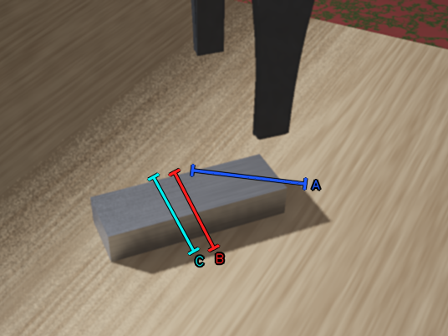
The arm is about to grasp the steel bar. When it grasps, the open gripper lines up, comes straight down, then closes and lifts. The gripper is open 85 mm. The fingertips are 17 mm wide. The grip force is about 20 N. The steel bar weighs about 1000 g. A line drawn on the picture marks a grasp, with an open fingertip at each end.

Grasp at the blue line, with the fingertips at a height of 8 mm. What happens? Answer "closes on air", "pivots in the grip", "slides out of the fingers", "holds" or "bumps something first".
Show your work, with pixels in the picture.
Open fingertips: (192, 170) and (305, 183)
Way in: clear.
The fingers overlap it by 15 mm from their tips.
They meet a corner or a slope.
That's too steep for friction to hold.
Answer: slides out of the fingers
